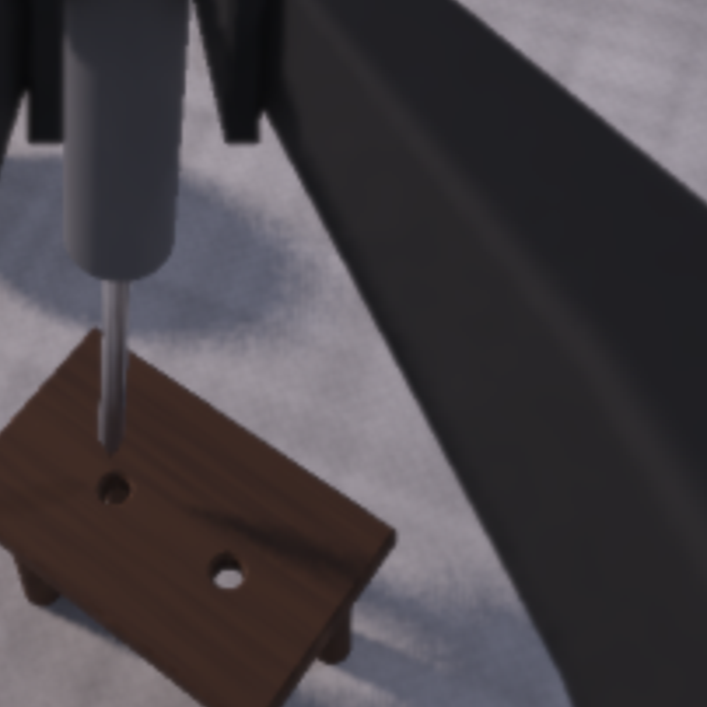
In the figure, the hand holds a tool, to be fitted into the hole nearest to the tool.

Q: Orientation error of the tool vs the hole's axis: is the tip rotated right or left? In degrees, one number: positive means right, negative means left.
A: -7
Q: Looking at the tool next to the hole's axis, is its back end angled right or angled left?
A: right
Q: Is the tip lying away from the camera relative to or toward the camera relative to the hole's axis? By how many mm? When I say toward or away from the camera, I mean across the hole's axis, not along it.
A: 1 mm away
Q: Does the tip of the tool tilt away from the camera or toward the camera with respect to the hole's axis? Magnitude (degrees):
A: 1° toward
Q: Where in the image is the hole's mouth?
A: [115, 488]
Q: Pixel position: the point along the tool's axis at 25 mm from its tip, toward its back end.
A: [115, 323]
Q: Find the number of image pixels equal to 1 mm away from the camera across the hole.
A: 8.5
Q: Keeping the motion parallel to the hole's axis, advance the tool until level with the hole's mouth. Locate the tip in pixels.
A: [115, 476]
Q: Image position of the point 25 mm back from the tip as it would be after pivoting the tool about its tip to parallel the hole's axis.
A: [84, 331]
